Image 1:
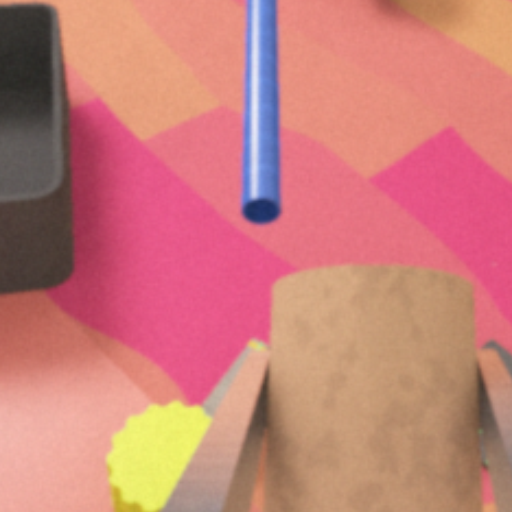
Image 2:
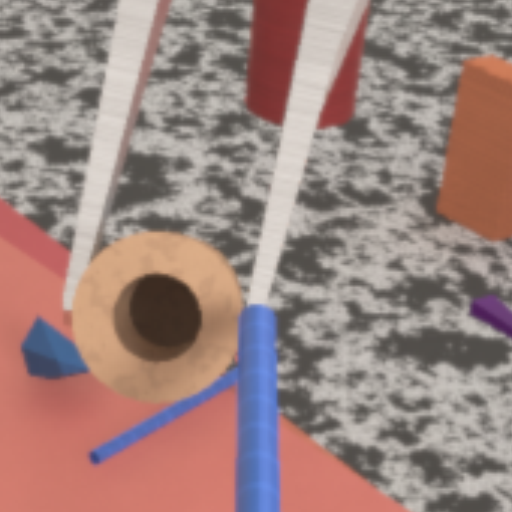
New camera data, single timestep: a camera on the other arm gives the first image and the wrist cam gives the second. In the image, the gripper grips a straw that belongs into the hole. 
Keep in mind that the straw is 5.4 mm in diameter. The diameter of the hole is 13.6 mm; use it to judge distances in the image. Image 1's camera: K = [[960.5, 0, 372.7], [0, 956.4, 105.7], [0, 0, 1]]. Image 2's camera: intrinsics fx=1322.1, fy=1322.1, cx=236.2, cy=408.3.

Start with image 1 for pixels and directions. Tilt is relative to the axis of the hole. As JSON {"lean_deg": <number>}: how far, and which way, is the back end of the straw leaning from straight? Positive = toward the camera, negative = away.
{"lean_deg": -26}

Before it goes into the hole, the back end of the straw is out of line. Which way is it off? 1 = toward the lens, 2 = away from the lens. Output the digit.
2

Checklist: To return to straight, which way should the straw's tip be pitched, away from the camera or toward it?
The tip should be pitched 26° away from the camera.

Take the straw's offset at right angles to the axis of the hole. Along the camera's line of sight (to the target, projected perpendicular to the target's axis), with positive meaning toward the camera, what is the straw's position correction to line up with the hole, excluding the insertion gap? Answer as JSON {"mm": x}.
{"mm": -2}

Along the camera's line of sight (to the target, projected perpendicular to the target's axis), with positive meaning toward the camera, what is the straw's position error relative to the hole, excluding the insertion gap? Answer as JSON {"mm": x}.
{"mm": 2}

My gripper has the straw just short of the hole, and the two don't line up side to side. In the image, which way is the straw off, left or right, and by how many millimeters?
Left, 15 mm

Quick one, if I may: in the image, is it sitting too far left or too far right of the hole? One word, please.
left

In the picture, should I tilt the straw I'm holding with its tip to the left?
Yes

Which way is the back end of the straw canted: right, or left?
It's canted left.
